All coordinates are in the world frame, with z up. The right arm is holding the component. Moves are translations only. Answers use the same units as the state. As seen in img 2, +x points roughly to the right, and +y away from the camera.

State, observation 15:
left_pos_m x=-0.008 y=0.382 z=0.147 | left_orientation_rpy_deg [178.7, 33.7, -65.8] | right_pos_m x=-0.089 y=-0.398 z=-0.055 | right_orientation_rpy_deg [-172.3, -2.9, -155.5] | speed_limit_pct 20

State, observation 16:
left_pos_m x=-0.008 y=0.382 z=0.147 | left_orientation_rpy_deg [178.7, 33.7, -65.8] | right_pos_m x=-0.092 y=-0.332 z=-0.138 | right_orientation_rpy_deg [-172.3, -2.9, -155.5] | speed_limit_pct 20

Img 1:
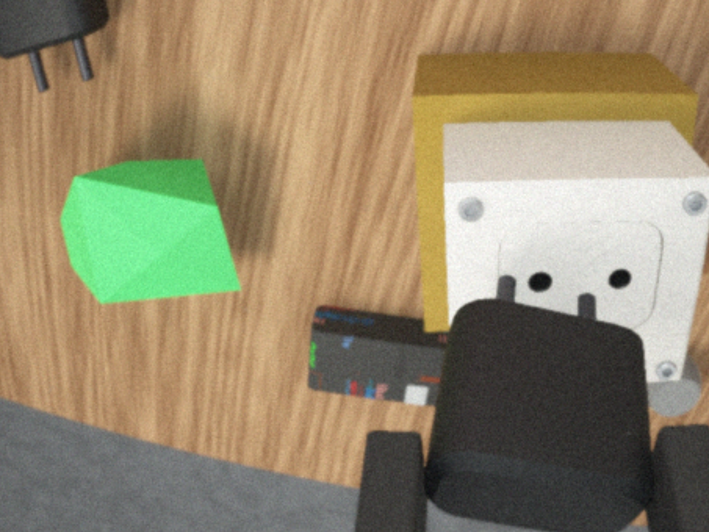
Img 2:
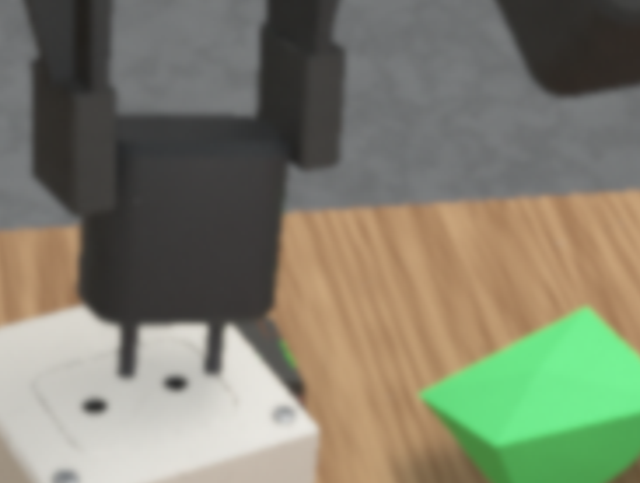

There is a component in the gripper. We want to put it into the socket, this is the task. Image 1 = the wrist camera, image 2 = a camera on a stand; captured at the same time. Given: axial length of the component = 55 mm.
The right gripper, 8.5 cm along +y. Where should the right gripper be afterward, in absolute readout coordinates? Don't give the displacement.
x=-0.092 y=-0.247 z=-0.138
